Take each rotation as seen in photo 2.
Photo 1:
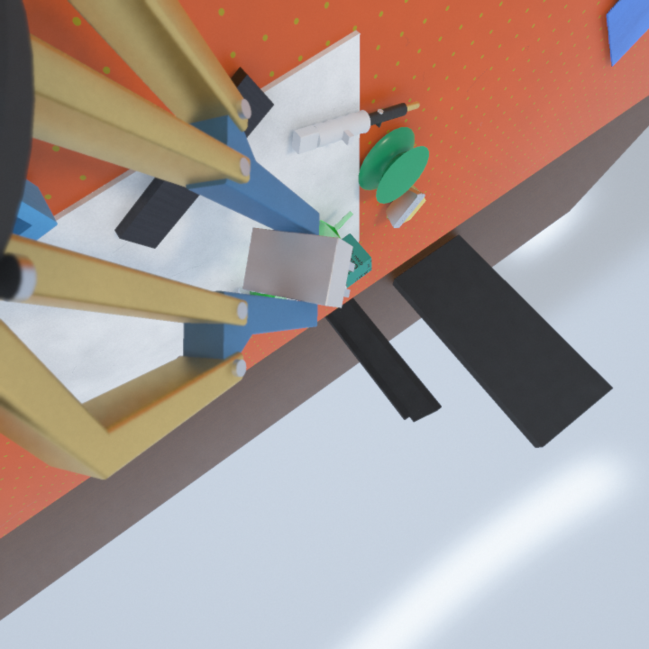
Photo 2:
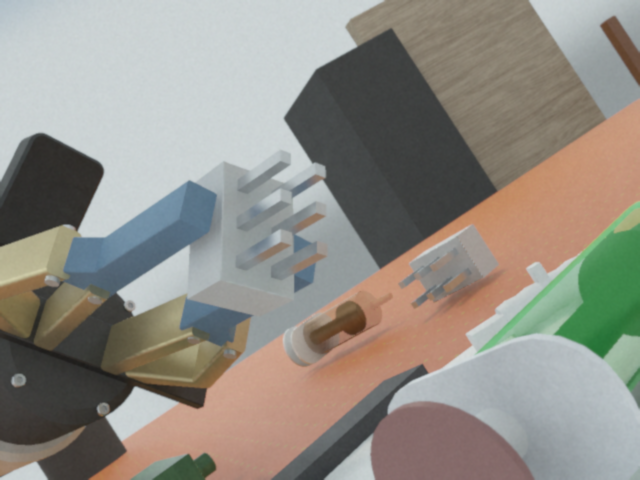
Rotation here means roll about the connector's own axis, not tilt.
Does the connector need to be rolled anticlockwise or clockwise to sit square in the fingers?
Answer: clockwise
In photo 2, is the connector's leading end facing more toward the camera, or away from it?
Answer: toward
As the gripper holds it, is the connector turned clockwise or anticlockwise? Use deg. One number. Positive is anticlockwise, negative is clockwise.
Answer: 10.0
